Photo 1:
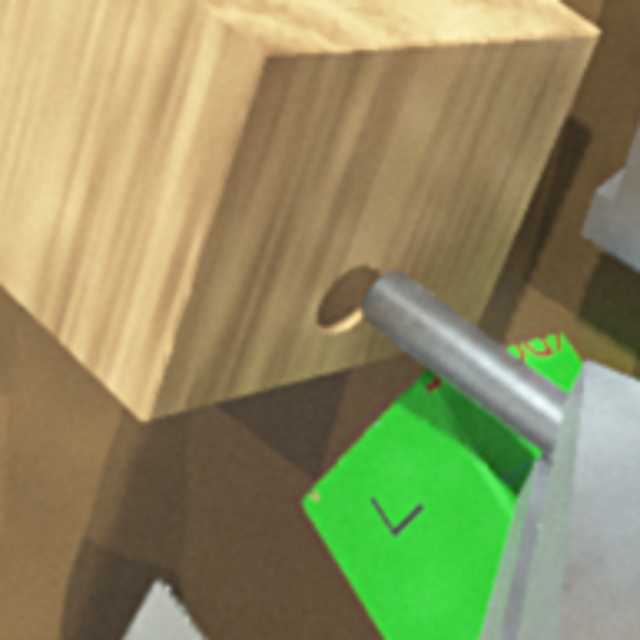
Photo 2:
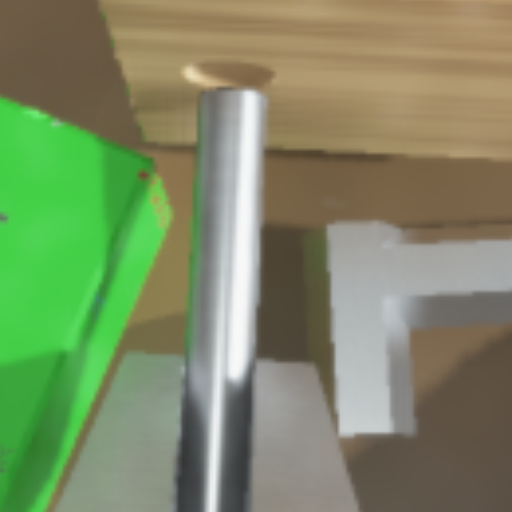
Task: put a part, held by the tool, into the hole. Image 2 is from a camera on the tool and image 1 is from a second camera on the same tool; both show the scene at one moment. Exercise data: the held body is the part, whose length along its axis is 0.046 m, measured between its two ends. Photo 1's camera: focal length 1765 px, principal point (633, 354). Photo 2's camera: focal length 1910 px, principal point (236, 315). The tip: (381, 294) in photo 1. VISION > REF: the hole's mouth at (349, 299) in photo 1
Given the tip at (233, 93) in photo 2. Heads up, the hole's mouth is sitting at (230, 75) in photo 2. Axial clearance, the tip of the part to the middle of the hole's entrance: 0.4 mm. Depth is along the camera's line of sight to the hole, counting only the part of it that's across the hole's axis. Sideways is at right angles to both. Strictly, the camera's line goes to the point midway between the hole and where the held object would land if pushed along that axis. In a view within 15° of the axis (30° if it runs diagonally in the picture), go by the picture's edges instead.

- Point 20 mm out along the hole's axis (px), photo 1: (490, 420)
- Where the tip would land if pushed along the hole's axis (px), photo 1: (378, 292)
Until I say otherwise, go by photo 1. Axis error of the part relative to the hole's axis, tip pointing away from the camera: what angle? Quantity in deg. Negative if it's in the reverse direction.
-4
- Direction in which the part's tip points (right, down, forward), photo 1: [-0.77, -0.55, 0.33]
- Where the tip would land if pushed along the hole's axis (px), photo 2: (233, 89)
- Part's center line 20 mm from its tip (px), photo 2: (221, 321)
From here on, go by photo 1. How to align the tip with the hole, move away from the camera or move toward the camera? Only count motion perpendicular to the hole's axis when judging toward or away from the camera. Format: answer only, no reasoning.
Toward
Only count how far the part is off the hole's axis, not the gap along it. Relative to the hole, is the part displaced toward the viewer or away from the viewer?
Away from the viewer
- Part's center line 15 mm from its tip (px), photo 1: (494, 378)
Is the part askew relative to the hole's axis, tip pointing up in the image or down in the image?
Down
